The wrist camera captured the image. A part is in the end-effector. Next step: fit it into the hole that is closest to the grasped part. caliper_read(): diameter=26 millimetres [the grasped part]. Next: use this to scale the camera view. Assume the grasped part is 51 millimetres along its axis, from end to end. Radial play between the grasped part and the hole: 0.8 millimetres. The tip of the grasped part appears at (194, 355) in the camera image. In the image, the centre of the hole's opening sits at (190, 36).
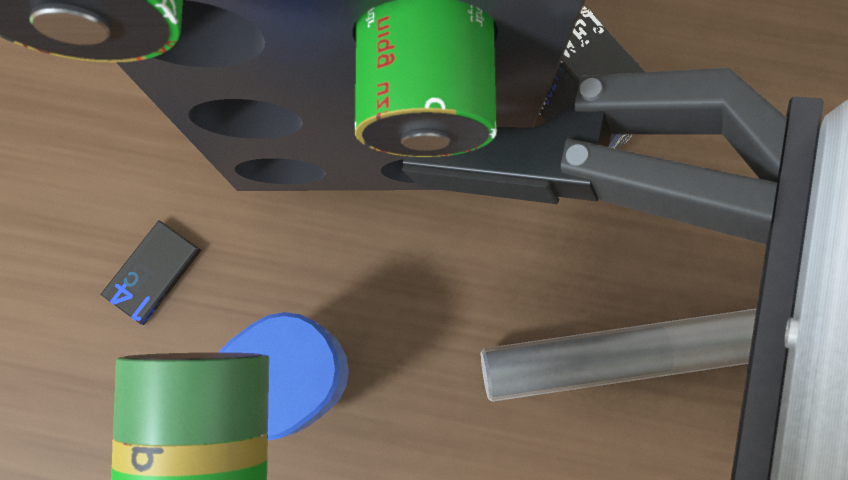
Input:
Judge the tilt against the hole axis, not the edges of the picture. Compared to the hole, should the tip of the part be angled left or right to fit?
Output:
Right.
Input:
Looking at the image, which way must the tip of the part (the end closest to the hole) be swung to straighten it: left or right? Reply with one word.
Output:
right
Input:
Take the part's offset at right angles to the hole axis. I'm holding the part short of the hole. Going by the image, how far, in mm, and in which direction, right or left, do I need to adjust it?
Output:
4.0 mm, left
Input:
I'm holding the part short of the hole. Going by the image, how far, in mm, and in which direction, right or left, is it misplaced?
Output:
4.0 mm, right
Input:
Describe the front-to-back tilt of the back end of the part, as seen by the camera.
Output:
Leaning away from the camera
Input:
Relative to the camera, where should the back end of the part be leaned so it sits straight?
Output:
Toward the camera
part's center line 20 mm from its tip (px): (191, 470)
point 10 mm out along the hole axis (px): (187, 86)
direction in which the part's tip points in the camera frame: [0.00, -0.99, 0.11]
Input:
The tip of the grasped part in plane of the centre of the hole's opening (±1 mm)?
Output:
no
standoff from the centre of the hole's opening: 59.7 mm
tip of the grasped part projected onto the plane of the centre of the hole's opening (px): (212, 44)
